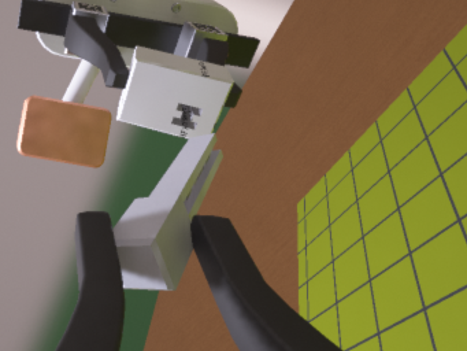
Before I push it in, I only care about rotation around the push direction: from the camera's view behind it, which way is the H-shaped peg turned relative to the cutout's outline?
Counterclockwise
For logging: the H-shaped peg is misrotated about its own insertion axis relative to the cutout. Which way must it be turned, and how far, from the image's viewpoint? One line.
clockwise 38 degrees
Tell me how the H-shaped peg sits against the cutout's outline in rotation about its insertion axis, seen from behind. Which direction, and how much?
Counterclockwise, 38 degrees
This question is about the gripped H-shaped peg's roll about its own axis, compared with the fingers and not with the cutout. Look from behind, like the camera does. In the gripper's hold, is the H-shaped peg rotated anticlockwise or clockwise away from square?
It's rotated anticlockwise by 29 degrees.
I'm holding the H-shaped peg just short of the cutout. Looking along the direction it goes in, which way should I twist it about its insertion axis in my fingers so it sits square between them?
Clockwise
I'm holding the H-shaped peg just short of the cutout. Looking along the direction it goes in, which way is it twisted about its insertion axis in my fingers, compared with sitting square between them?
Counterclockwise
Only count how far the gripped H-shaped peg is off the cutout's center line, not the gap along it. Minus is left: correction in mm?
-4.2 mm
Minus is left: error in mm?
4.2 mm
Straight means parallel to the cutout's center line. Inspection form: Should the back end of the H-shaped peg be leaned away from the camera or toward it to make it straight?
The back end should be leaned 11° away from the camera.
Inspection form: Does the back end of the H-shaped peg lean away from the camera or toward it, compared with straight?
The back end leans 11° toward the camera.
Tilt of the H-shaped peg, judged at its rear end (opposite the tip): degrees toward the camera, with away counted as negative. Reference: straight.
11°
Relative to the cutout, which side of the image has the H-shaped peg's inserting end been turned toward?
Right
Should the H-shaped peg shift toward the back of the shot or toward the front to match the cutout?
Toward the front
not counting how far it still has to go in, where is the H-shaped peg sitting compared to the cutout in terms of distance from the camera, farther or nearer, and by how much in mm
farther, 4.7 mm
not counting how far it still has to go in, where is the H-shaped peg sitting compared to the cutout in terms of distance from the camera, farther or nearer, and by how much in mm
farther, 4.7 mm
